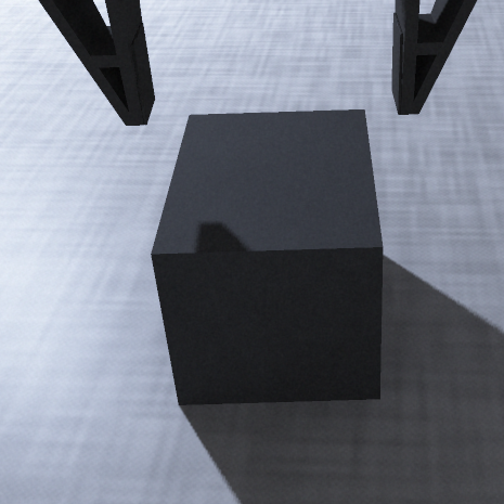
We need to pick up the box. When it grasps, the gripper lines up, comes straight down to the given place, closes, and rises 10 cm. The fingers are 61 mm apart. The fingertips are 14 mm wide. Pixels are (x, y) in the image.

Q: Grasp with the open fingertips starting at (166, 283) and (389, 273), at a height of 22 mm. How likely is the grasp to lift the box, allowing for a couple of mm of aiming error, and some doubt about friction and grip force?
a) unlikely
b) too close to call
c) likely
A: c
